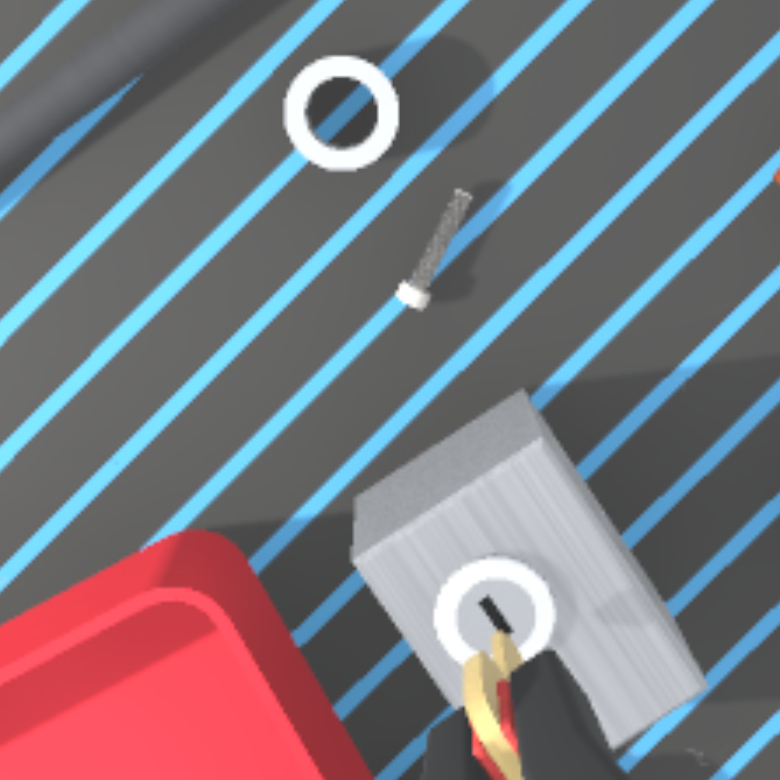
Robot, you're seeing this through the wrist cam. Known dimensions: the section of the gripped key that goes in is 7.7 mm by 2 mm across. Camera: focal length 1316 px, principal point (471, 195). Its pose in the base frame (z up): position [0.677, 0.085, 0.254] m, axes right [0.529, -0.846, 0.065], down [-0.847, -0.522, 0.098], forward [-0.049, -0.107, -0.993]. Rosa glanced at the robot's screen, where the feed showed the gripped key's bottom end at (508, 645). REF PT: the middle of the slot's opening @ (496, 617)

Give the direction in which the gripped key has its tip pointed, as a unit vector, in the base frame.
[-0.04, -0.07, -1.00]
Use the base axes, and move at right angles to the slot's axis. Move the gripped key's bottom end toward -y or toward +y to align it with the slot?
+y
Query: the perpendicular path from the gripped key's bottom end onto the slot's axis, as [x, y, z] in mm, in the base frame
[1.1, 2.5, 0.0]
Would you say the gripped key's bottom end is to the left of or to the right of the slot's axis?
Right
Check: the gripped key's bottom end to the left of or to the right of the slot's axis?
Right
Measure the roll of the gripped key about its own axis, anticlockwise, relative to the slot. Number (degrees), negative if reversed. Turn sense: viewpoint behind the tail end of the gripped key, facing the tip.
2
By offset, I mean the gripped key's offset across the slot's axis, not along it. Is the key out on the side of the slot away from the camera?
Yes
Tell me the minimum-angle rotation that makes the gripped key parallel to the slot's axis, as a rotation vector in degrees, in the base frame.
[4, -2, 0]
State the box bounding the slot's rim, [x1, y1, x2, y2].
[478, 595, 514, 639]
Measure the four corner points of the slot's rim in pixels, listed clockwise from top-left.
(478, 602), (489, 595), (514, 632), (503, 639)
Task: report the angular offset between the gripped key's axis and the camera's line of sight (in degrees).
21°
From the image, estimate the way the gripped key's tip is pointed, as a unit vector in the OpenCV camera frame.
[-0.02, -0.03, 1.00]
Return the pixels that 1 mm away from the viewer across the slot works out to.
5.6
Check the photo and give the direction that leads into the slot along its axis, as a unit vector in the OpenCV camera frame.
[-0.06, -0.10, 0.99]
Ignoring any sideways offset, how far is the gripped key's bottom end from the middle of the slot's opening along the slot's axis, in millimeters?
6 mm
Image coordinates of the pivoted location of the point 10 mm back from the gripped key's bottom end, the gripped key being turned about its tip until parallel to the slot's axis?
(514, 672)
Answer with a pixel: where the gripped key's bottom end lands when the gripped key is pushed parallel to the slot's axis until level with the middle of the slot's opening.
(505, 629)
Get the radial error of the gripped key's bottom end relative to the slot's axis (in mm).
3 mm
